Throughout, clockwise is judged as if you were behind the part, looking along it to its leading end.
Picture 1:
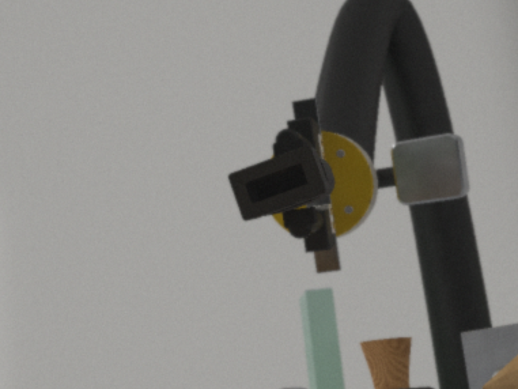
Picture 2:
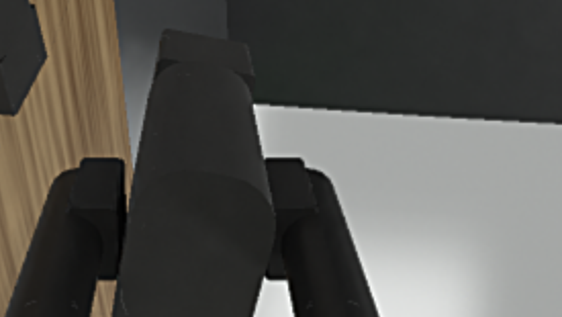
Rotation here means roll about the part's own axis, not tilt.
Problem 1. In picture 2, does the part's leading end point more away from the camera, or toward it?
Away
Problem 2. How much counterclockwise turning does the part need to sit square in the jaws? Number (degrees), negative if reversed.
11
